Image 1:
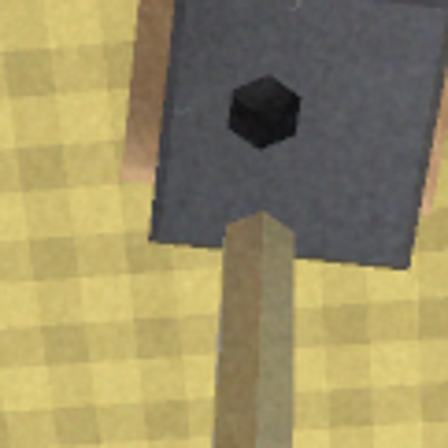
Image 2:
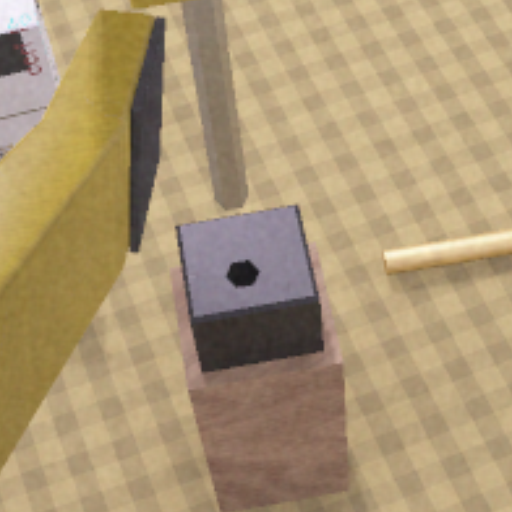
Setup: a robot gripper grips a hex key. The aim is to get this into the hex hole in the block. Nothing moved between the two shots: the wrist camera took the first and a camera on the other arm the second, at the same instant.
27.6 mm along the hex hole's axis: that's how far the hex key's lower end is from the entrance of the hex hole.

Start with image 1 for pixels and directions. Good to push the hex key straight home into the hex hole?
Yes. It's lined up and straight, so push it straight in.
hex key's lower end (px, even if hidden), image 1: (258, 245)
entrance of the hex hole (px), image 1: (264, 112)
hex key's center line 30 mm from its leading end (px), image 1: (252, 420)
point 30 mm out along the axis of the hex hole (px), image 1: (259, 255)
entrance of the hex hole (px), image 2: (242, 273)
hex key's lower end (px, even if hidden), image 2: (232, 198)
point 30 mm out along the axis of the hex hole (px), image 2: (229, 190)
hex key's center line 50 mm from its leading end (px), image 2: (204, 22)
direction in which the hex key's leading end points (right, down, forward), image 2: [0.06, 0.59, 0.80]
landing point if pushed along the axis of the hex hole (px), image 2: (243, 274)
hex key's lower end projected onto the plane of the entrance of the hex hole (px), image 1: (262, 114)
